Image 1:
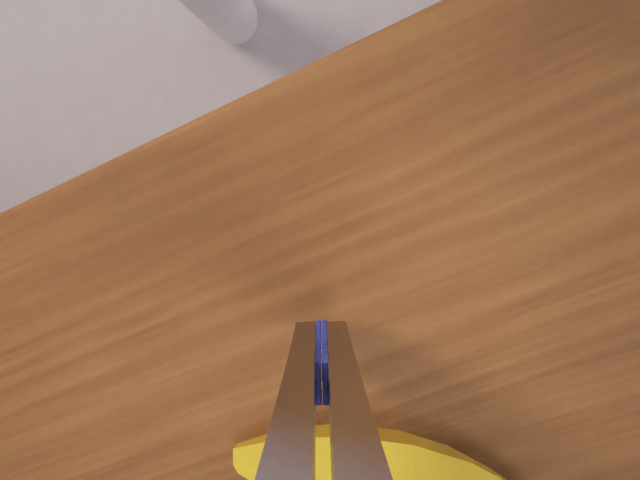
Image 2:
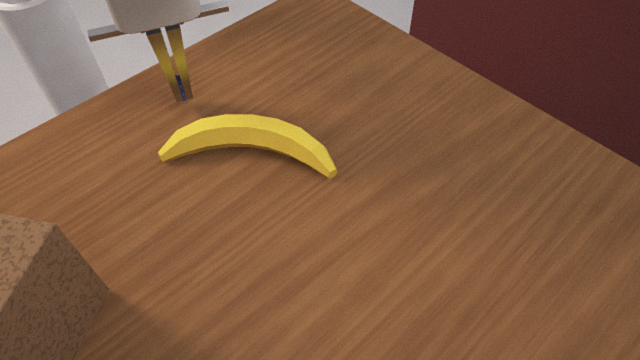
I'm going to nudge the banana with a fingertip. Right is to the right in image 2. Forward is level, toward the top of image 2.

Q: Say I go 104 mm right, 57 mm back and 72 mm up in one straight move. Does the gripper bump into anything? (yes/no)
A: no
